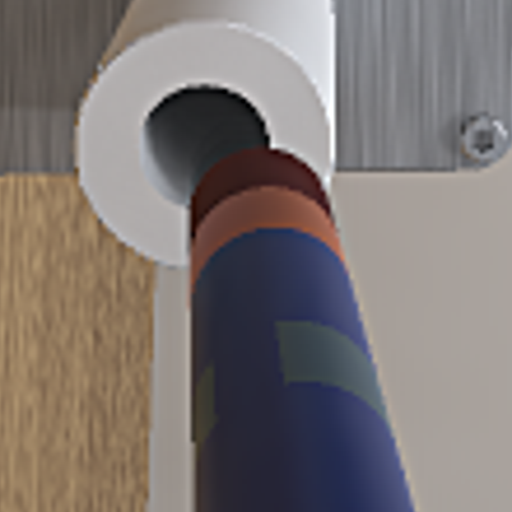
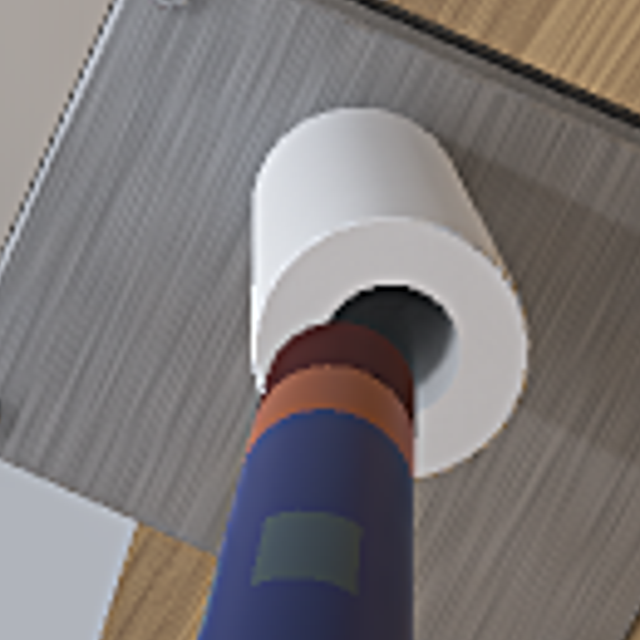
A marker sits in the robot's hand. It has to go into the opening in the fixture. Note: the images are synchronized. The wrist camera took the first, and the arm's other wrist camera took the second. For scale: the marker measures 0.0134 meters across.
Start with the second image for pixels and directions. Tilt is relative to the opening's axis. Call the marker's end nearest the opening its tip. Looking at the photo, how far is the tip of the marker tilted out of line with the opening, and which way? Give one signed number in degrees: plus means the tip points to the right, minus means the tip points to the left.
5°
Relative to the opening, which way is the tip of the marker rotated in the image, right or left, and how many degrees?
Right, 5 degrees
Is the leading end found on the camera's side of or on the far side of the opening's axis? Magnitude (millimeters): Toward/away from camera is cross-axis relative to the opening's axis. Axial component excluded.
camera's side, 4 mm
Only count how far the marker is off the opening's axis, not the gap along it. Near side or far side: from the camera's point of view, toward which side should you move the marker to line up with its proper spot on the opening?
Far side
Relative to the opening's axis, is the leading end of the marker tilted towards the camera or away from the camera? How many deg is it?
away, 2°
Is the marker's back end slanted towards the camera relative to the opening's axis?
yes
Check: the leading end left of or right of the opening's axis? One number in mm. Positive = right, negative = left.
-5
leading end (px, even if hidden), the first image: (258, 212)
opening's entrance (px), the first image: (204, 148)
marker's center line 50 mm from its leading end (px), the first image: (293, 448)
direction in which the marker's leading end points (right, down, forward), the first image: [-0.16, -0.12, 0.98]
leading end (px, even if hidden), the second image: (340, 390)
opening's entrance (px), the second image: (390, 351)
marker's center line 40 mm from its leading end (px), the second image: (314, 579)
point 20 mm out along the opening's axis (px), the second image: (407, 422)
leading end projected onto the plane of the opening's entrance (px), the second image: (331, 324)
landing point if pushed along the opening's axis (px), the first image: (266, 148)
